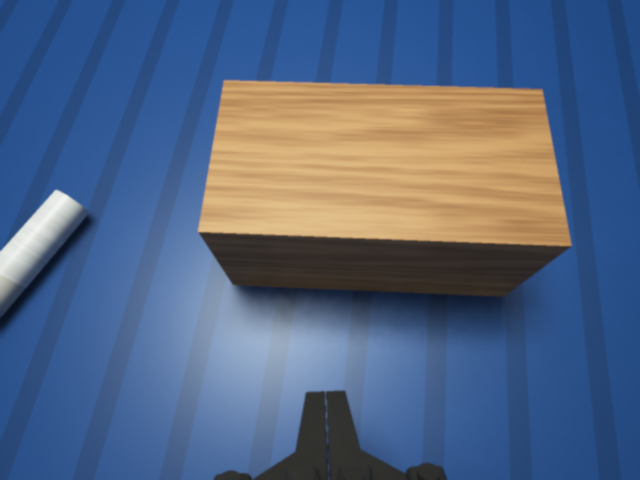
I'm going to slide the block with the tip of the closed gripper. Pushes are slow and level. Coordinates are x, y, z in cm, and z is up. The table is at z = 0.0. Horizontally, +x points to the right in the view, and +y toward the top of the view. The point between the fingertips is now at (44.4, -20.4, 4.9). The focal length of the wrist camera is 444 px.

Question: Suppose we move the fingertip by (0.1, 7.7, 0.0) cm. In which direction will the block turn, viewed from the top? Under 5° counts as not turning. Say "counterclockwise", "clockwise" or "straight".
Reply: clockwise
